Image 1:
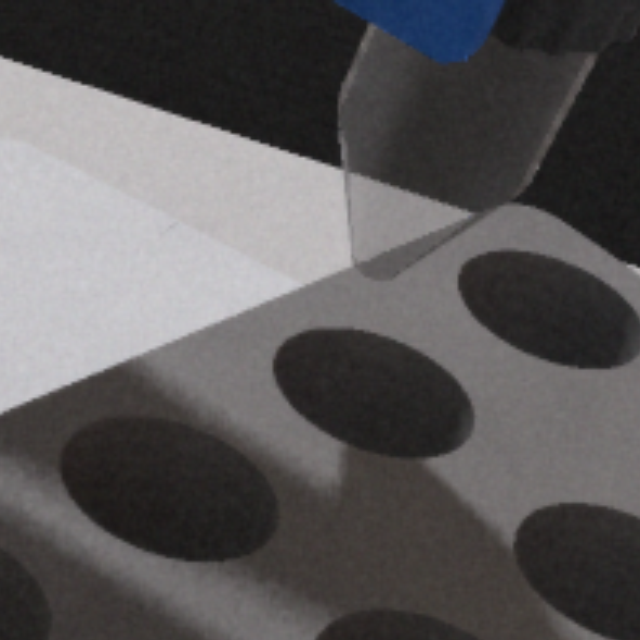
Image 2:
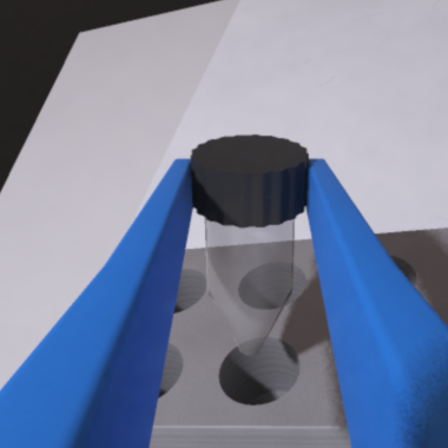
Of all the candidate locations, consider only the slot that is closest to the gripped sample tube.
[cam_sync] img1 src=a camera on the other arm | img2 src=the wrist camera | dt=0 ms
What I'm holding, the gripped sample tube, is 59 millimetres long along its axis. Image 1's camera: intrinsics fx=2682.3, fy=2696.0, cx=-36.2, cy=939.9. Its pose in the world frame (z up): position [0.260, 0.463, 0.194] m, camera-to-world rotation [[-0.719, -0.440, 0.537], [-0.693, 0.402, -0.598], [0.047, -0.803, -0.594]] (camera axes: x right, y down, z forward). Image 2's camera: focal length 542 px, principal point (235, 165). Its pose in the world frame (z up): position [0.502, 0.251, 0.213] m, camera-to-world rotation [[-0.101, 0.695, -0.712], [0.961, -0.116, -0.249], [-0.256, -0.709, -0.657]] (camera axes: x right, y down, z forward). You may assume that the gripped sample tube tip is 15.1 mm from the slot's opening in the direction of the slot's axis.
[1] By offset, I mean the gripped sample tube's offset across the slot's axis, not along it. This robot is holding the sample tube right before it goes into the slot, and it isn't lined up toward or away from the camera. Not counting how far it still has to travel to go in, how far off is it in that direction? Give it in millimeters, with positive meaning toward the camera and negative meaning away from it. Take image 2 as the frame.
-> +5.7 mm
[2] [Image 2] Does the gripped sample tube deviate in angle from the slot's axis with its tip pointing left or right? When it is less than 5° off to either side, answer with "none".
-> Left
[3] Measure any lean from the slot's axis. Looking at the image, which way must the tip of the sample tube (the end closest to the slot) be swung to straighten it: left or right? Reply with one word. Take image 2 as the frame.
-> right
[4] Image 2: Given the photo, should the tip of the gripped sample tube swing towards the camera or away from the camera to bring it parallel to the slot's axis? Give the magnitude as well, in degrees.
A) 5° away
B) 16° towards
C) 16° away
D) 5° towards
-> A
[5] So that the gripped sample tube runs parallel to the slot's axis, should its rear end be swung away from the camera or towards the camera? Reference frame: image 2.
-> Towards
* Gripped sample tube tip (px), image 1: (375, 261)
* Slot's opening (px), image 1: (374, 391)
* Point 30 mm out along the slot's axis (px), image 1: (463, 173)
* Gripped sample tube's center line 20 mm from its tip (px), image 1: (435, 136)
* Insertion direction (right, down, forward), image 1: [-0.23, 0.67, 0.71]
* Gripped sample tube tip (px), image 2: (250, 348)
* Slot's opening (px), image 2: (259, 369)
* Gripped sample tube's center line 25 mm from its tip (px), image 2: (249, 272)
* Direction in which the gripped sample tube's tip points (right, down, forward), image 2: [0.01, 0.94, 0.35]
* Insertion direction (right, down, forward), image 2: [0.22, 0.86, 0.46]
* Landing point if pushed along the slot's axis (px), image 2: (260, 384)
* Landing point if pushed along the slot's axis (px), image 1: (333, 368)
